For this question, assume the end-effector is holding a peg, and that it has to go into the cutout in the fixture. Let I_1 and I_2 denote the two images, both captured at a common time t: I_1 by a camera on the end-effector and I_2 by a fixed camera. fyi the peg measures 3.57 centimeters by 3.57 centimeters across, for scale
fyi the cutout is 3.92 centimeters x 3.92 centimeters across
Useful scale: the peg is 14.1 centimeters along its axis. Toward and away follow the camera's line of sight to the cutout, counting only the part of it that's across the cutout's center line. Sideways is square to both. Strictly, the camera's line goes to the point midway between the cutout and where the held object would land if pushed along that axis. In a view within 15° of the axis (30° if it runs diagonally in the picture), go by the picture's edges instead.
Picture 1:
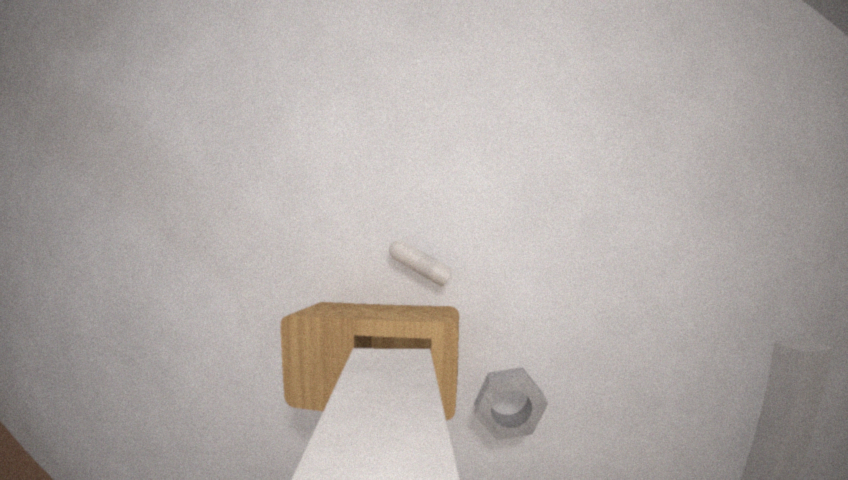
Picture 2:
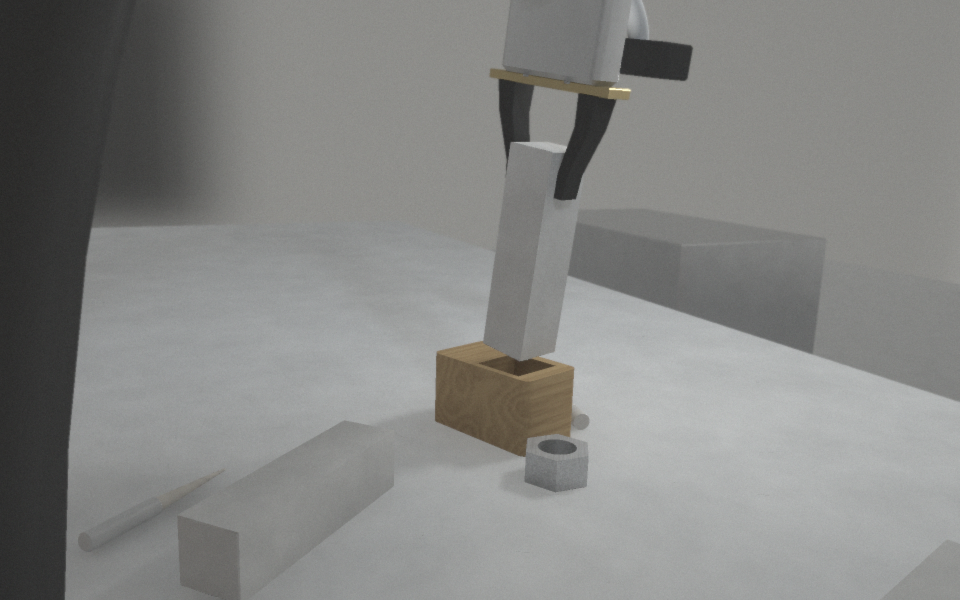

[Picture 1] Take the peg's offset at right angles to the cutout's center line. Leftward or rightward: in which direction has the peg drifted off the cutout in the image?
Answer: Rightward
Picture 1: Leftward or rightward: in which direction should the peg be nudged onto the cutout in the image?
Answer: Leftward
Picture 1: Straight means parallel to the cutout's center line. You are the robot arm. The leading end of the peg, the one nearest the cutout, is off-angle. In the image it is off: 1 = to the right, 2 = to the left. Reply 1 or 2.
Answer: 2
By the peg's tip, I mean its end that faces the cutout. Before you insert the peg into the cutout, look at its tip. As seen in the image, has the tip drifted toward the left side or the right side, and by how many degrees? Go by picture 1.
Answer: The left side, 8 degrees
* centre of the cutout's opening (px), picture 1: (392, 374)
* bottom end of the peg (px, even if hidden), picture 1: (391, 384)
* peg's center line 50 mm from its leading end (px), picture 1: (387, 430)
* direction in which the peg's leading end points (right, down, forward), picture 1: [-0.02, 0.00, 1.00]
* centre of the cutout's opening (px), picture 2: (516, 364)
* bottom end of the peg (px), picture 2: (518, 348)
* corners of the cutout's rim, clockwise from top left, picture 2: (477, 363), (514, 353), (555, 365), (518, 376)
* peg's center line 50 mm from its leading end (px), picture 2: (529, 280)
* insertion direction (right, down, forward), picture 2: [-0.03, 0.98, 0.20]
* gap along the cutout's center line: 13 mm
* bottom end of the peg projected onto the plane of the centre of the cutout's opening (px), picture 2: (517, 365)
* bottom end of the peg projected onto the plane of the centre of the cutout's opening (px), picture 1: (396, 376)
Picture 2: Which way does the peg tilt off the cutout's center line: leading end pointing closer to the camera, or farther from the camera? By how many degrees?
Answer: farther, 6 deg
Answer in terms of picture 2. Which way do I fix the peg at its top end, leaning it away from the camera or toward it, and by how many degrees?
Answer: Away from the camera, 6°
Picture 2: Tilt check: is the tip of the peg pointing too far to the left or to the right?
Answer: left
